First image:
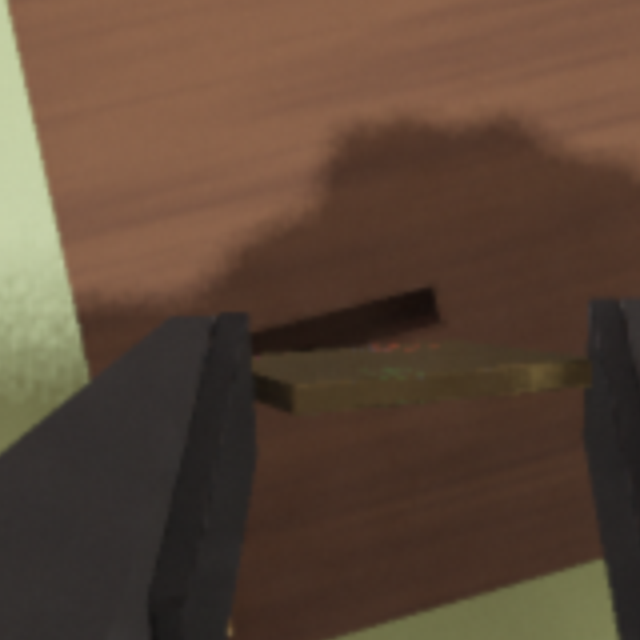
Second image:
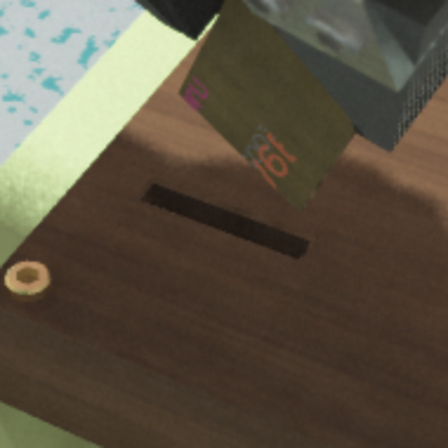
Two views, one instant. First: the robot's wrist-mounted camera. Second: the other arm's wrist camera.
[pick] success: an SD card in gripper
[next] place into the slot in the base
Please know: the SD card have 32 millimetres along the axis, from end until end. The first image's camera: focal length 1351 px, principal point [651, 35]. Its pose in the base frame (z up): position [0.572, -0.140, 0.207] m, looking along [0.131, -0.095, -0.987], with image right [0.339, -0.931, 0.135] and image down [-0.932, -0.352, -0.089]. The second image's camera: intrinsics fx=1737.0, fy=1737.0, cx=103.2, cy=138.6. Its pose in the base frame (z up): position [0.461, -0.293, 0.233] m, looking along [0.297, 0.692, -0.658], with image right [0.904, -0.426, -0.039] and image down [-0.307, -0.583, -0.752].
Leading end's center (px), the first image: [335, 360]
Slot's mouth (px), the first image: [316, 336]
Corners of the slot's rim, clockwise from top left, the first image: [187, 349], [432, 285], [441, 323], [196, 389]
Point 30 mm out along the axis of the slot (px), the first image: [277, 383]
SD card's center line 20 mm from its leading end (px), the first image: [403, 374]
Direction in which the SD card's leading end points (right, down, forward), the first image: [-0.48, 0.15, 0.86]
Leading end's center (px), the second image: [241, 149]
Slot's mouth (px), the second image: [224, 217]
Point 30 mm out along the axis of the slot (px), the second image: [225, 56]
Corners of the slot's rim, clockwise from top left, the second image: [153, 179], [311, 238], [298, 256], [139, 196]
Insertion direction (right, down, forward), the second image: [0.04, 0.75, 0.66]
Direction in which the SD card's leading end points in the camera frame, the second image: [-0.27, 0.57, 0.77]
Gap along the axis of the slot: 16 mm
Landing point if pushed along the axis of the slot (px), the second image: [240, 229]
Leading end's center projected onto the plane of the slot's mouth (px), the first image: [349, 338]
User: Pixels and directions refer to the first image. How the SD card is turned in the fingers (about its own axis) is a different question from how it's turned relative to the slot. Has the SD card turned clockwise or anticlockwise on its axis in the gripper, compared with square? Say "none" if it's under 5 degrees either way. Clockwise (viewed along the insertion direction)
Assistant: none
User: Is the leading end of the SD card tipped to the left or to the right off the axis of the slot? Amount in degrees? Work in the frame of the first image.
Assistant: 21.2 degrees left
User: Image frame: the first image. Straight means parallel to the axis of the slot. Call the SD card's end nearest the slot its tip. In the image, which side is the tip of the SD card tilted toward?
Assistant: Left
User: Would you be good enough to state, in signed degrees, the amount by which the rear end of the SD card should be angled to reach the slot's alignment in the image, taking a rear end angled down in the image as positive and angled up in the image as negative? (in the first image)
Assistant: +4.0°
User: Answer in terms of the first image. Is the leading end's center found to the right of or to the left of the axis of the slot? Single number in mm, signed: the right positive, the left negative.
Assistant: +3
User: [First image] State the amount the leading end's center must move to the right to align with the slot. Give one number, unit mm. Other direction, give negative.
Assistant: -3
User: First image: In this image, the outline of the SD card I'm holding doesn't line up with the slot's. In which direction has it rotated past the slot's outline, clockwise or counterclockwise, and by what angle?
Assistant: Clockwise, 12.8°.
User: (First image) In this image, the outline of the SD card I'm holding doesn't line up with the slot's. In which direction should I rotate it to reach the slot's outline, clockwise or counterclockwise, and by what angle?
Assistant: Counterclockwise, 12.8°.
